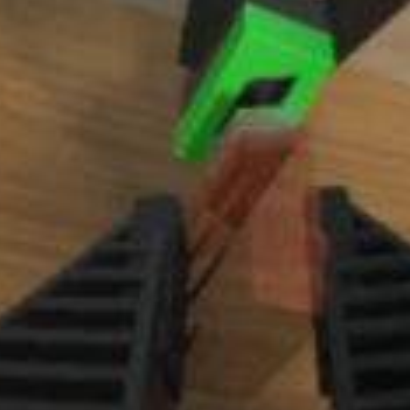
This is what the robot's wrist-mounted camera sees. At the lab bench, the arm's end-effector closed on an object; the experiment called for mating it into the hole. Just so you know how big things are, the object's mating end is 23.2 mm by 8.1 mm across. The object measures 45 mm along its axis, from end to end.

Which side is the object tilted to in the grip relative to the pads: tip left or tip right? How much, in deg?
left, 1 deg
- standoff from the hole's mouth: 8.3 mm

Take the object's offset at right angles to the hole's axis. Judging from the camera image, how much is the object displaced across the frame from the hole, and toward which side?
2.0 mm toward the left

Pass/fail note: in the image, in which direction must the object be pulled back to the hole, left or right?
Right

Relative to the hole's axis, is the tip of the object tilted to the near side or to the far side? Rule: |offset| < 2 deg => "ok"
ok
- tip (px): (241, 141)
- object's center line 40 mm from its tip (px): (250, 326)
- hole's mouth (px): (251, 113)
